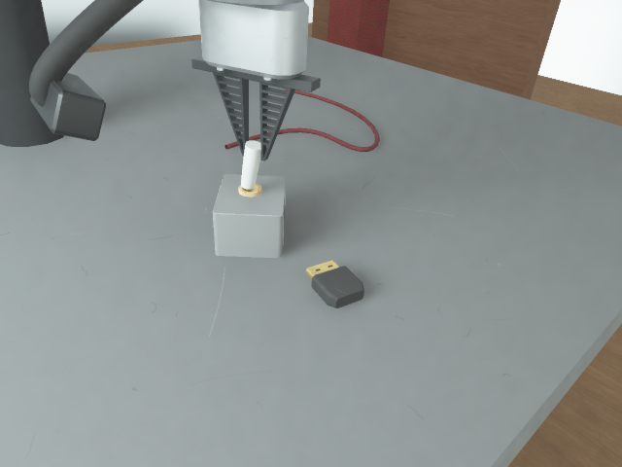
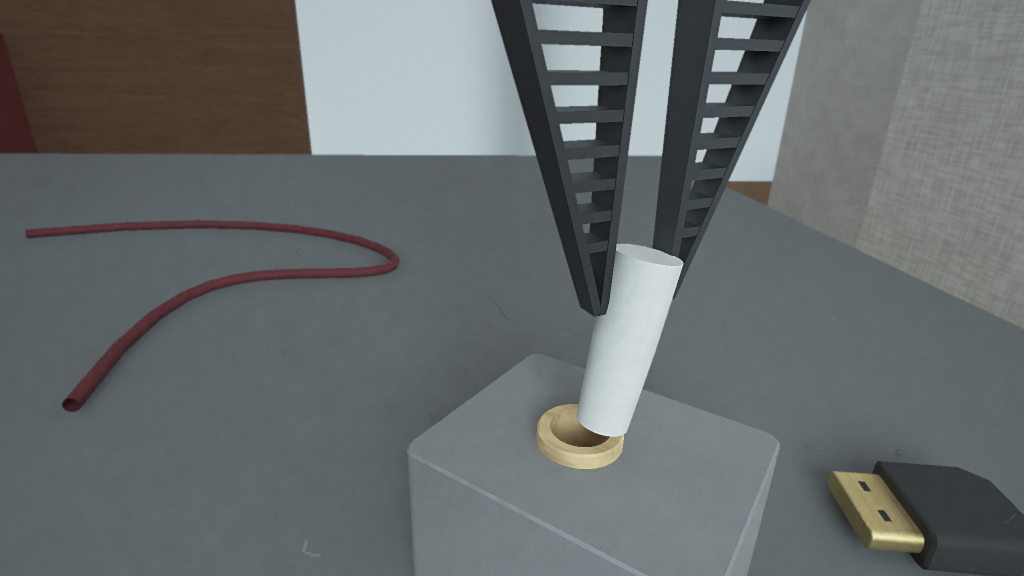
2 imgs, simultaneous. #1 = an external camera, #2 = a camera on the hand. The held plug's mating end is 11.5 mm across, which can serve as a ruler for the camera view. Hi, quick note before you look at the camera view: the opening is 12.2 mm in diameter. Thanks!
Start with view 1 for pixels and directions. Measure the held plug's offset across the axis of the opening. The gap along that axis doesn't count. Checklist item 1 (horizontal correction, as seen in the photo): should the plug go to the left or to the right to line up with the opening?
Right
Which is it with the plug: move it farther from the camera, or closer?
Move it farther from the camera, 4.8 mm.
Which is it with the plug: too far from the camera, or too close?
Too close to the camera, 4.8 mm.
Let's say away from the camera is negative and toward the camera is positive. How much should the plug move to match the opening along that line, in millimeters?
-4.8 mm
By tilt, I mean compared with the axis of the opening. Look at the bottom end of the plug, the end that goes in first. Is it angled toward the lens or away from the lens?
away
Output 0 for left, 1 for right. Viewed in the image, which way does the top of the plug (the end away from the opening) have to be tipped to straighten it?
0
